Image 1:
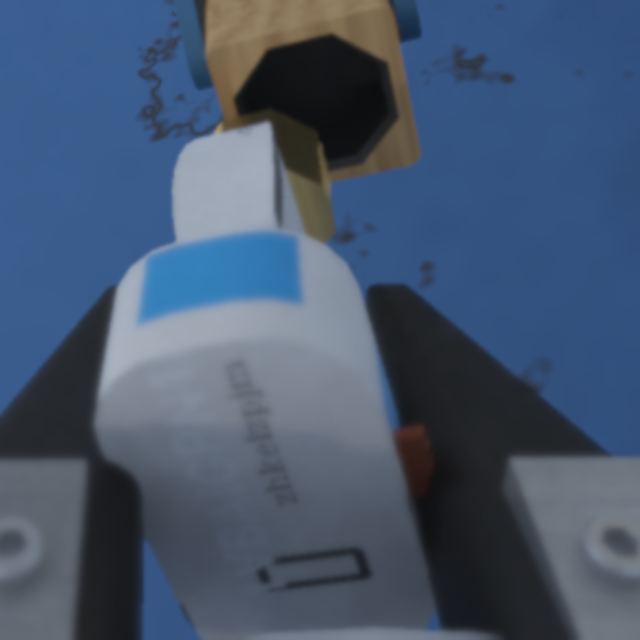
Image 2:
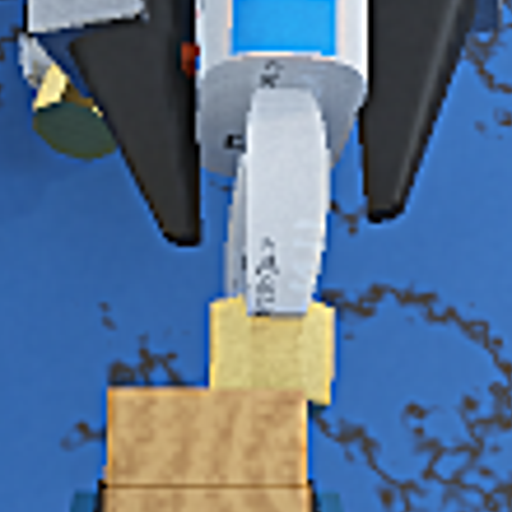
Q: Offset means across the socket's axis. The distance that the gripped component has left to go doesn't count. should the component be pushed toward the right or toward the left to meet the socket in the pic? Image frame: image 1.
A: toward the right

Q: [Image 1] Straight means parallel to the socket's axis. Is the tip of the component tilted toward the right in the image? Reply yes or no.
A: yes

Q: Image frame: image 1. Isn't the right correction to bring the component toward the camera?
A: Yes

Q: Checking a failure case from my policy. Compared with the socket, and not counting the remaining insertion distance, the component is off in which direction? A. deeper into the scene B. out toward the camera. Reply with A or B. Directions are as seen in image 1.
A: A

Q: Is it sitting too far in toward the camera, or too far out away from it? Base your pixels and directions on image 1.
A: Too far out away from it
